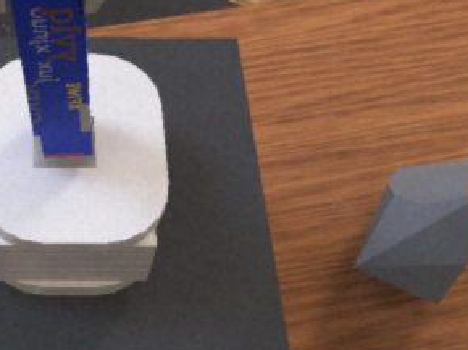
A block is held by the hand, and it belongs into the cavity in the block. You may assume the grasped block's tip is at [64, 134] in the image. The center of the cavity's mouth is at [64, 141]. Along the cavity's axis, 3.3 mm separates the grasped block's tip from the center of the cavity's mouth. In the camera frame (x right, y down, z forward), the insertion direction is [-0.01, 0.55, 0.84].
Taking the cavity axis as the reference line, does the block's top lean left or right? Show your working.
Tip at [64, 134]
50 mm back along its center line: [50, 8]
If it were straight, that would be at [71, 4]
The difference has a component of 20.4 px left
At about 4.71 px/mm, that's 20.4 / 4.71 = 4.3 mm
Its top leans asin(4.3 / 50) = 5° that way, so its tip points right
Answer: left
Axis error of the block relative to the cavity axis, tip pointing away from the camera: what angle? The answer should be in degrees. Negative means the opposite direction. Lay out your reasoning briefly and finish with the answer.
Tip at [64, 134]
50 mm back along its center line: [50, 8]
If it were straight, that would be at [71, 4]
The difference has a component of 4.4 px closer to the camera
At about 3.52 px/mm, that's 4.4 / 3.52 = 1.2 mm
Its top leans asin(1.2 / 50) = 1° that way, so its tip points farther from the camera
Answer: 1
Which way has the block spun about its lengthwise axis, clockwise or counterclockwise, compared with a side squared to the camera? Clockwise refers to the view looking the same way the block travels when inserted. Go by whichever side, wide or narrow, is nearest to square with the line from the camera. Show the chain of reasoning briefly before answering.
Across its tip, its midline runs from [37, 135] to [91, 132]
Square to the camera, that would run from [37, 137] to [91, 131]
So it's rolled about 5° clockwise
Answer: clockwise
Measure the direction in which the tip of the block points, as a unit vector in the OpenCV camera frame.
[0.08, 0.53, 0.85]
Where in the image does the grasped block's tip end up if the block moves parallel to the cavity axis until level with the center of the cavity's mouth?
[64, 141]
